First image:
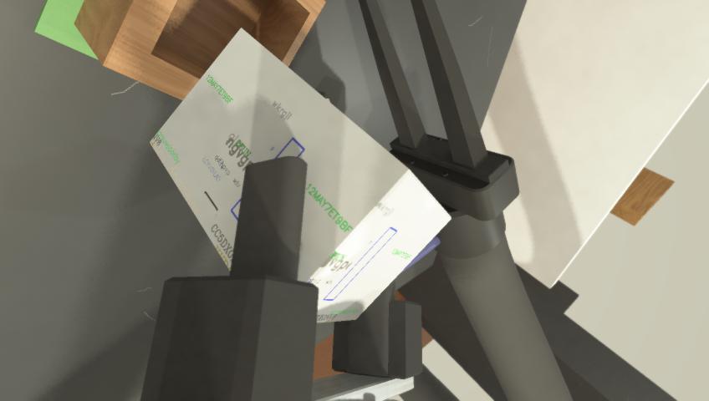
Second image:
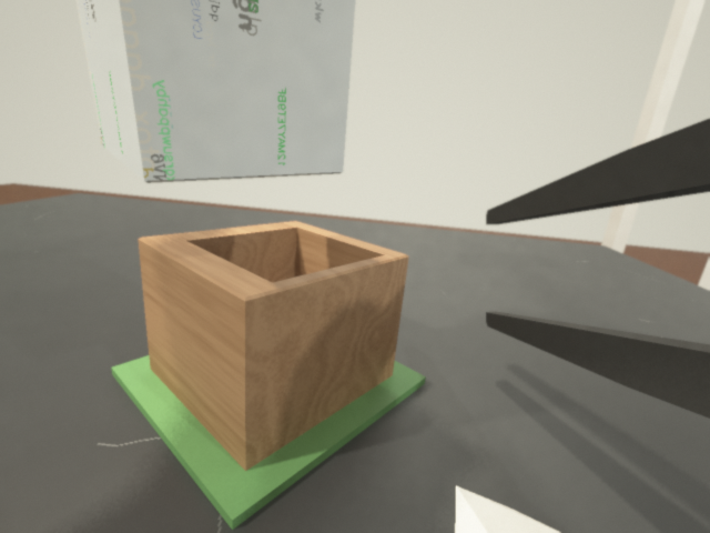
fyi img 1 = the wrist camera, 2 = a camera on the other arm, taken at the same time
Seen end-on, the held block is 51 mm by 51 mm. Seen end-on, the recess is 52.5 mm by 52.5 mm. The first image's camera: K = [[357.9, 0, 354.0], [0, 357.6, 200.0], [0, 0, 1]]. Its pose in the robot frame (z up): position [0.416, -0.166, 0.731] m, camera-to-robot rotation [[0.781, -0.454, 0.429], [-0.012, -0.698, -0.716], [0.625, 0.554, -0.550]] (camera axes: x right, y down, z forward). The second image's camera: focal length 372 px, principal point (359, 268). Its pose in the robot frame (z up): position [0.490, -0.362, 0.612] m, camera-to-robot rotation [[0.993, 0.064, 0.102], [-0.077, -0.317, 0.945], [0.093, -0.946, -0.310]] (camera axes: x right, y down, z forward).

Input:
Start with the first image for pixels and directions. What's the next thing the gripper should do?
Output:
Tilt the held block's back end 6° up in the image, pivoting on its tip. Twist it 8° counterclockwise, as seen from its back end. Move the held block 17.8 mm right and 21.4 mm up in the image. Then slide it straight in.

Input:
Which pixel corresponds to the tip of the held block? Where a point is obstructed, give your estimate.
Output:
(244, 118)

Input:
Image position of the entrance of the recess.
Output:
(238, 31)

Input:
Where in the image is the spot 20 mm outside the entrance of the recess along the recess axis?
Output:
(260, 46)

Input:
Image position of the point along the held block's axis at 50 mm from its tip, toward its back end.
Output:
(313, 194)

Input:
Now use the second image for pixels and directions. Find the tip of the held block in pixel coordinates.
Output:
(220, 160)

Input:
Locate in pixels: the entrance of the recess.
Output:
(287, 248)

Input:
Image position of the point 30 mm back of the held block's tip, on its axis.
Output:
(214, 42)

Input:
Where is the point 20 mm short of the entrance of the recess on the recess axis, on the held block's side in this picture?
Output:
(289, 194)

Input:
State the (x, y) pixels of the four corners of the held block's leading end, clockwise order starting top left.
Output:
(105, 148), (260, 148), (339, 173), (147, 183)

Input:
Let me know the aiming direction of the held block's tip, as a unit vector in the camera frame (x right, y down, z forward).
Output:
[-0.09, 0.91, 0.40]

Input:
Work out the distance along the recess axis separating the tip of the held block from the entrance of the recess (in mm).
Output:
31.0 mm

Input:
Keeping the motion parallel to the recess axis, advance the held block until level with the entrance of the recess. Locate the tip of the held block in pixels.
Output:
(223, 261)

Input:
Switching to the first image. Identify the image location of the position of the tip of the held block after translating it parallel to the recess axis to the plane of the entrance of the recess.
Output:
(213, 89)
